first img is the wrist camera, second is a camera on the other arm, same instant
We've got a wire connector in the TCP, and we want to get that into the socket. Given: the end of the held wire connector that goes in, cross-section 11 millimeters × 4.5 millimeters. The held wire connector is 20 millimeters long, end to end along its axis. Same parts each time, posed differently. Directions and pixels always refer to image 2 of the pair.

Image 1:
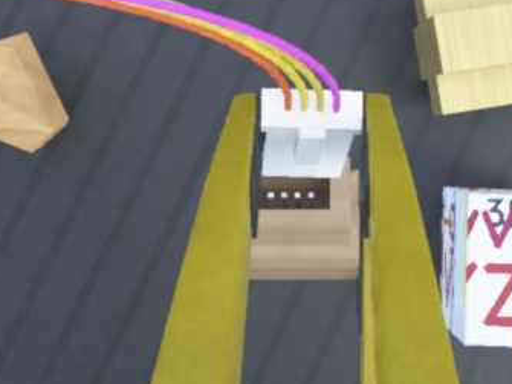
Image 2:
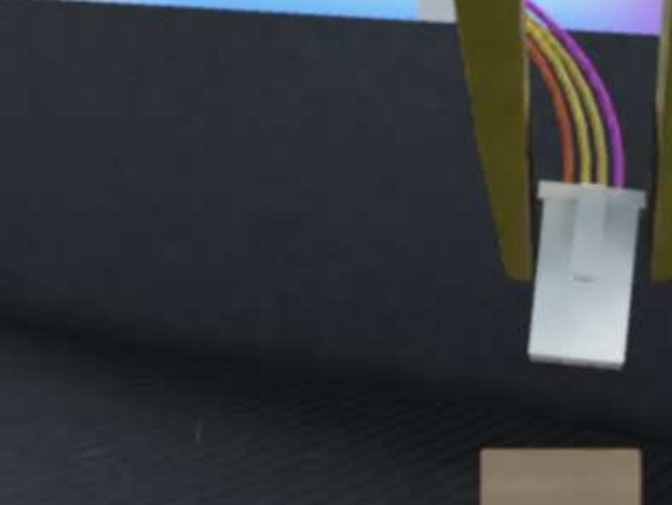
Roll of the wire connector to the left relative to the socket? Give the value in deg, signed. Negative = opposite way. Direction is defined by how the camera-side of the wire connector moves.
0
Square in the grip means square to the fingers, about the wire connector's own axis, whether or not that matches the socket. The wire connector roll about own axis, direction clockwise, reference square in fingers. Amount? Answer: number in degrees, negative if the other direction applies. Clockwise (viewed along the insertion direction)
0
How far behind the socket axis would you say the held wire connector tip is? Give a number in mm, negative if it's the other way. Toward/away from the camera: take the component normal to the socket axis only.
1
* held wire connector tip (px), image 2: (575, 362)
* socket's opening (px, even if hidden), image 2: (561, 452)
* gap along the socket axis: 11 mm

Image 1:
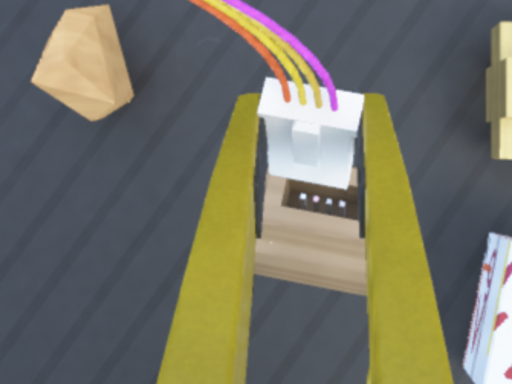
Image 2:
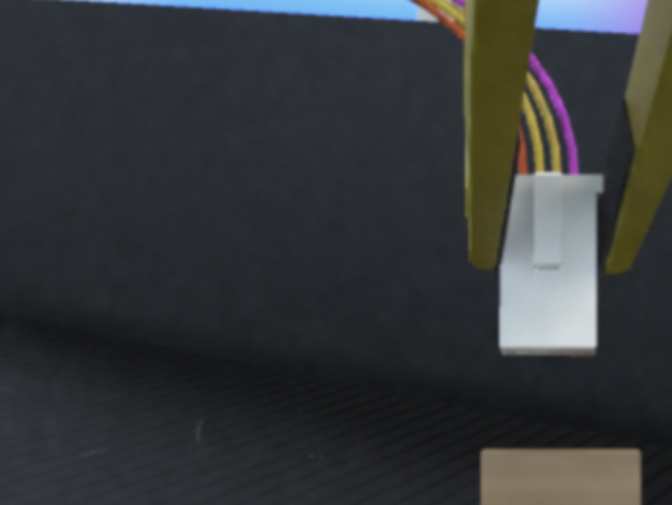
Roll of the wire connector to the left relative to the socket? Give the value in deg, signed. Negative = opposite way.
0
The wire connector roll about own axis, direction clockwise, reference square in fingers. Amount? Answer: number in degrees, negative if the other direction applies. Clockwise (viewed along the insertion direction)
11
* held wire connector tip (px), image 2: (548, 352)
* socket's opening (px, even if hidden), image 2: (561, 452)
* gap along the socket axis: 12 mm

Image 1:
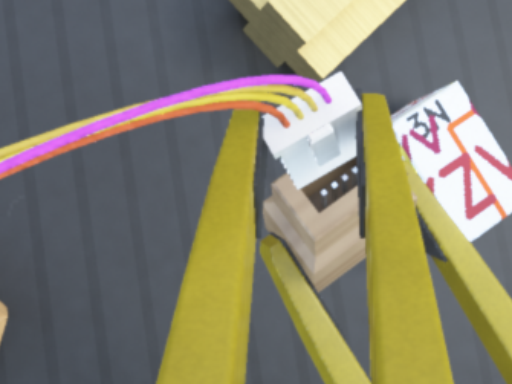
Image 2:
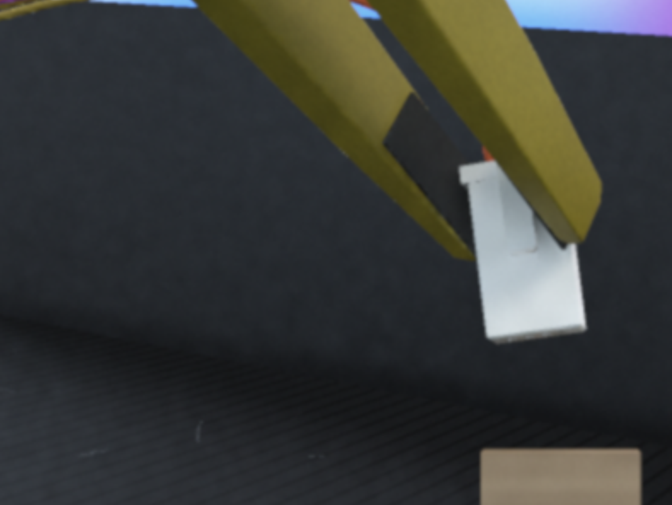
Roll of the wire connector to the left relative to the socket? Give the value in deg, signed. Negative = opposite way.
7
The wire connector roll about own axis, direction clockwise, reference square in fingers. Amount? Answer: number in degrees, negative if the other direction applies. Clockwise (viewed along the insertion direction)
-29
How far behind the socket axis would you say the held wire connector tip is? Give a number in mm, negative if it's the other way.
0
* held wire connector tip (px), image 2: (537, 335)
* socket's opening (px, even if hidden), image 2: (561, 452)
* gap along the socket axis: 14 mm

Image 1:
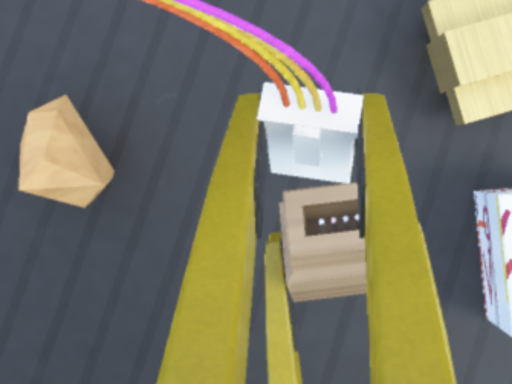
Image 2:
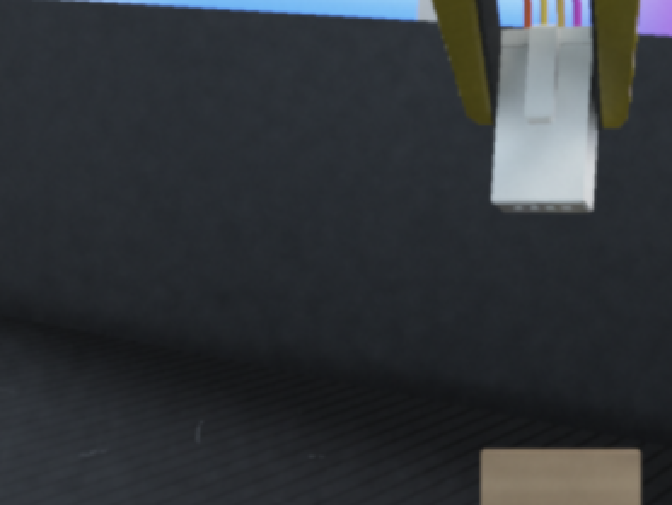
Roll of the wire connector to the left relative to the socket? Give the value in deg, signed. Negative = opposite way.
15
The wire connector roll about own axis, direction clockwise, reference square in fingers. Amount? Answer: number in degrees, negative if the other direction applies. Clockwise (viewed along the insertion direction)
9
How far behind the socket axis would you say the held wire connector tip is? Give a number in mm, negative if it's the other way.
-1
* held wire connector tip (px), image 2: (542, 207)
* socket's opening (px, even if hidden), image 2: (561, 452)
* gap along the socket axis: 28 mm

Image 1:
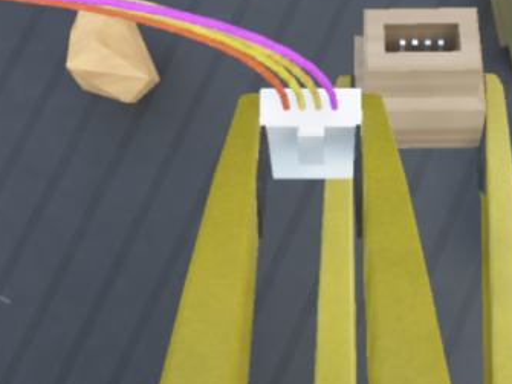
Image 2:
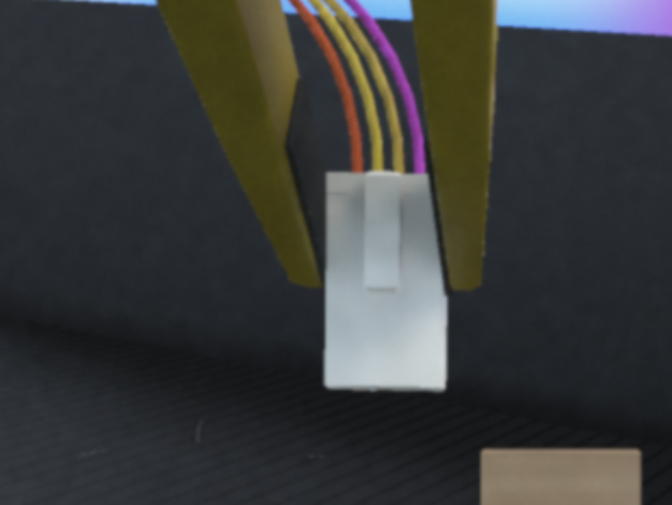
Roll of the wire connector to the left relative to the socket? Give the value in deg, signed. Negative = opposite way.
0
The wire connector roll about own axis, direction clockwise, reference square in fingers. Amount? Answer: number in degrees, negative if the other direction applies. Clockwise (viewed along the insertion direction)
0
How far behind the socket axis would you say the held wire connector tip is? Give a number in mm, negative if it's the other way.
-22
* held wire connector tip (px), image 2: (386, 389)
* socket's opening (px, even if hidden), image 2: (561, 452)
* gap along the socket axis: 5 mm

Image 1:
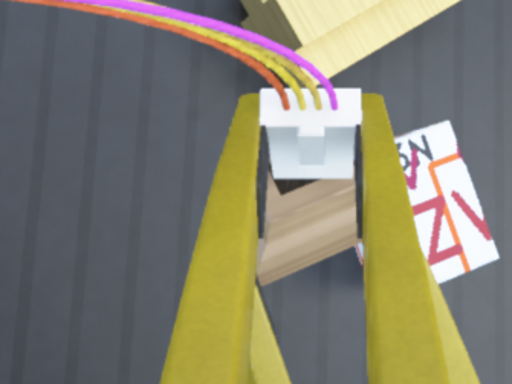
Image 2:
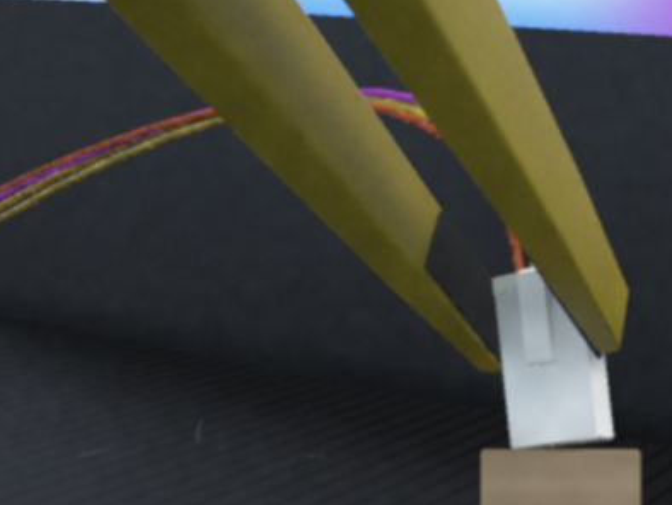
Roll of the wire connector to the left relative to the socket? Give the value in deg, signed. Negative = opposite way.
25
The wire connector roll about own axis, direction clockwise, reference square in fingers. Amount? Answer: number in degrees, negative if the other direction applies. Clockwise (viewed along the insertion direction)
0
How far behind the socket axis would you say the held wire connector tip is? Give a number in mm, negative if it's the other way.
0
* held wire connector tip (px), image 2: (562, 445)
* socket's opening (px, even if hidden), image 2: (561, 452)
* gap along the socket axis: 1 mm
